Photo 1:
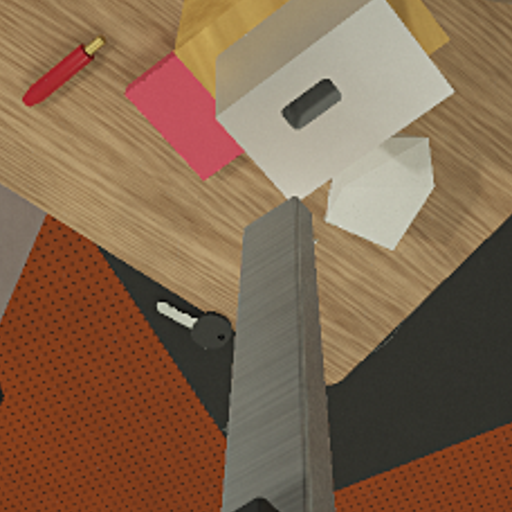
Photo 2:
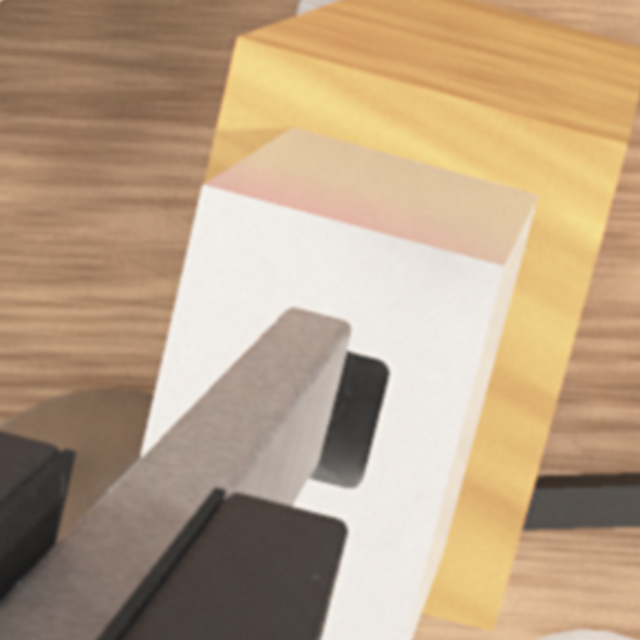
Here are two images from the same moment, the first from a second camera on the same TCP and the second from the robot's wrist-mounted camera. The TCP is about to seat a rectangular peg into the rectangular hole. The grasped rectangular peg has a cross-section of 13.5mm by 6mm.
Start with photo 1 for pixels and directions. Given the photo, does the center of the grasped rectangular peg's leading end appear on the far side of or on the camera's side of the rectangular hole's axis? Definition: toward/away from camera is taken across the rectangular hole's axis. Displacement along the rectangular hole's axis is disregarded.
Far side
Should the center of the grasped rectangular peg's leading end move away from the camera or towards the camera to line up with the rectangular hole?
Towards
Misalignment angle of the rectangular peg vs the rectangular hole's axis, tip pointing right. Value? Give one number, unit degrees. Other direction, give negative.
5
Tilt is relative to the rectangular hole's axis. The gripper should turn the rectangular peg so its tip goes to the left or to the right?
So the tip goes to the left.
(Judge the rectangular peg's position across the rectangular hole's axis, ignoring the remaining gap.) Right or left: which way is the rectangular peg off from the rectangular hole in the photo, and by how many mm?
Left, 13 mm
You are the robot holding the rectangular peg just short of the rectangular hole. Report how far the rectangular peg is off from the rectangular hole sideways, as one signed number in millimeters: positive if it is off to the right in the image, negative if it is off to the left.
-13 mm
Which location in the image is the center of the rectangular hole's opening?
(311, 104)
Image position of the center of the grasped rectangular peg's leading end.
(277, 222)
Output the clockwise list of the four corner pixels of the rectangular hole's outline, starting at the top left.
(278, 111), (327, 75), (344, 97), (296, 132)
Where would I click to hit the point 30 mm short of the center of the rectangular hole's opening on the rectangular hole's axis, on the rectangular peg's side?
(329, 164)
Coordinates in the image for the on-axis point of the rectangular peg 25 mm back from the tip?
(277, 312)
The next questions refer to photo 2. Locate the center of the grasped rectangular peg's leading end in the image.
(300, 388)
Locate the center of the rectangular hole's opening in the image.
(343, 419)
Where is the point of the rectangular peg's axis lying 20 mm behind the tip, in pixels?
(257, 446)
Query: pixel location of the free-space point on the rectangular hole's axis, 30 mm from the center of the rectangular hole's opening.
(280, 516)
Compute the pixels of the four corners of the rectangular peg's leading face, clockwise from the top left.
(284, 304), (354, 322), (315, 472), (246, 455)
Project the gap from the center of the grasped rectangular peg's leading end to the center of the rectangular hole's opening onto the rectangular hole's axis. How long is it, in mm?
37 mm
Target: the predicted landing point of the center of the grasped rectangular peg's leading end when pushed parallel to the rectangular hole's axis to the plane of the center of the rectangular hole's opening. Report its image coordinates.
(373, 292)
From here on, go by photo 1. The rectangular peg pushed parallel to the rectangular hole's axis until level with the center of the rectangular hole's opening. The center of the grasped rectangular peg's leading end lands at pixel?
(265, 138)
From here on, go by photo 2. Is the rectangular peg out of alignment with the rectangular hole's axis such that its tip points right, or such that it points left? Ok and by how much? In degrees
Left, 3°
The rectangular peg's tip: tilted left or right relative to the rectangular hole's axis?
Left
